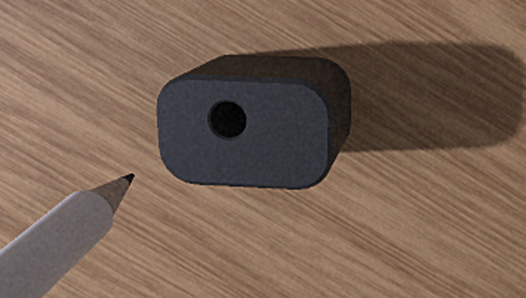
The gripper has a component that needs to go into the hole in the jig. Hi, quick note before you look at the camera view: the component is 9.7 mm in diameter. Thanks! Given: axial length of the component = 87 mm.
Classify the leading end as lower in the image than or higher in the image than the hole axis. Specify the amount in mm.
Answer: Higher, 4.3 mm
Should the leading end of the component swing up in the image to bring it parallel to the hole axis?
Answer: No
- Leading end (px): (132, 175)
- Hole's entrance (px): (227, 120)
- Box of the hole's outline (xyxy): [209, 102, 246, 138]
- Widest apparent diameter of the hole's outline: 38 px
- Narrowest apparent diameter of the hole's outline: 35 px
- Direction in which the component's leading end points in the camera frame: [0.10, -0.35, 0.93]
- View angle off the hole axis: 21°
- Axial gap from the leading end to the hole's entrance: 70.5 mm
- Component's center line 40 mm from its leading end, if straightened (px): (31, 248)
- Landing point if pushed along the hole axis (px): (227, 106)
